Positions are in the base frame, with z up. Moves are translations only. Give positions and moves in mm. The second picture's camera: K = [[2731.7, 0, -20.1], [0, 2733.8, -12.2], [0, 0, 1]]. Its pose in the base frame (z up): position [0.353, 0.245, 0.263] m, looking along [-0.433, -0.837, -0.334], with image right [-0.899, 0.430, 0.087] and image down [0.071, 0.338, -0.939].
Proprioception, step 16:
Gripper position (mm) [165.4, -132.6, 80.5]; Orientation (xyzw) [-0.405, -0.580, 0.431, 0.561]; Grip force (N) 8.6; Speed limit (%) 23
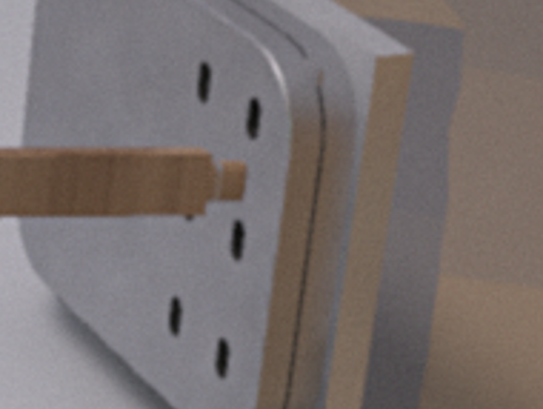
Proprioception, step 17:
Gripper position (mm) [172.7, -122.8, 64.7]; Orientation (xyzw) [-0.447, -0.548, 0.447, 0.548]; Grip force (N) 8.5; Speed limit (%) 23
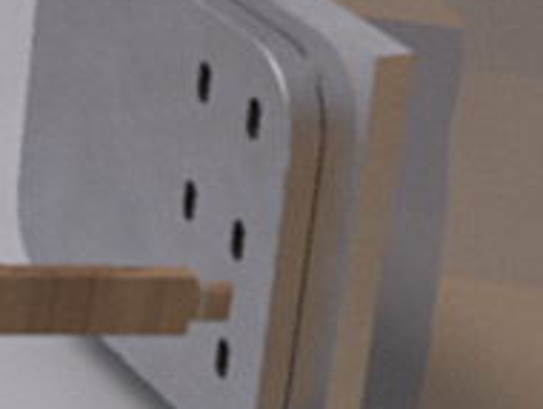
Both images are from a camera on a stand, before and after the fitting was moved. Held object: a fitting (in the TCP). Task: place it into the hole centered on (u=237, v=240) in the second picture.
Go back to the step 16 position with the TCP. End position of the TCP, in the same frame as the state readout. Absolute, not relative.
[165.4, -132.6, 80.5]
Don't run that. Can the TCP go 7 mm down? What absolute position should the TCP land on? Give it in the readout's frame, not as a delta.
[172.7, -122.8, 57.7]
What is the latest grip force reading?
8.5 N
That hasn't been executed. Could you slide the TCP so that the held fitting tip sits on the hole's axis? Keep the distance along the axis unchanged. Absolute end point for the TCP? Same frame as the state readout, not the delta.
[172.7, -148.2, 62.6]
